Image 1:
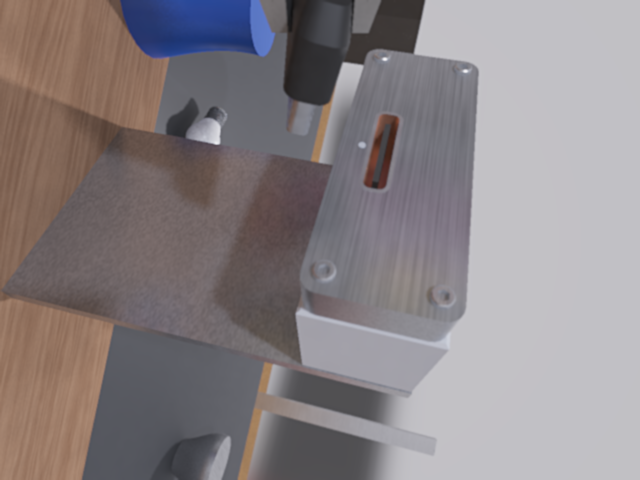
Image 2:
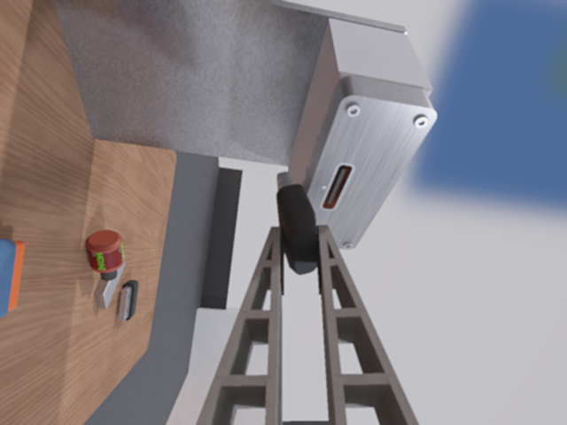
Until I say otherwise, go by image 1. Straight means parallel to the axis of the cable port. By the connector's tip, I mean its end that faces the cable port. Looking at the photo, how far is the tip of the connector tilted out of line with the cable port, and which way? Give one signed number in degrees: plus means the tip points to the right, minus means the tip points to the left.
-14°

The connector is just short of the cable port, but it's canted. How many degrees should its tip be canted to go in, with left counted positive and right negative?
-14°

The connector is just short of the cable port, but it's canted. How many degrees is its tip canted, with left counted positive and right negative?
+14°

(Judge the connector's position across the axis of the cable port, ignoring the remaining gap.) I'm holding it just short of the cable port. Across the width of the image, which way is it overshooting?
To the left.

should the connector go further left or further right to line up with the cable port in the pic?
further right

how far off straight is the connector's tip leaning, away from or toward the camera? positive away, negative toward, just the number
-4°

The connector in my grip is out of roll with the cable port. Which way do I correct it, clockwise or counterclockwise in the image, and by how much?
Clockwise, by 14°.

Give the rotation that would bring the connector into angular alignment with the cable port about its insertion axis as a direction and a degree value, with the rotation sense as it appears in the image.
clockwise 14 deg

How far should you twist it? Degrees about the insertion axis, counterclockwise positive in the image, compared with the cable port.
-14

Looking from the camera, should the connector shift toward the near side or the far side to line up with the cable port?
Near side
